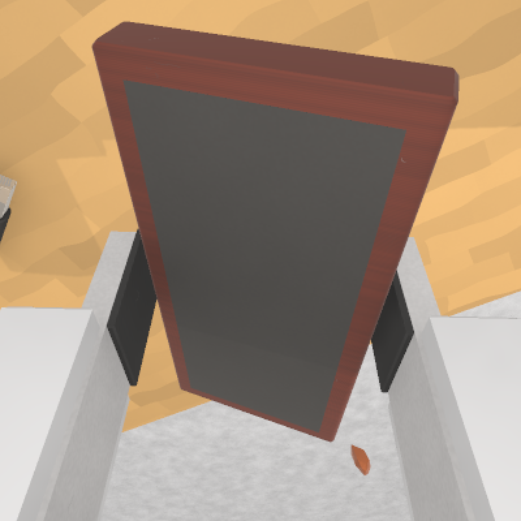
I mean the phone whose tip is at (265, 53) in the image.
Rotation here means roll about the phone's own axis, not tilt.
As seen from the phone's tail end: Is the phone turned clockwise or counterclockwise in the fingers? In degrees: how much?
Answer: Counterclockwise, 18 degrees
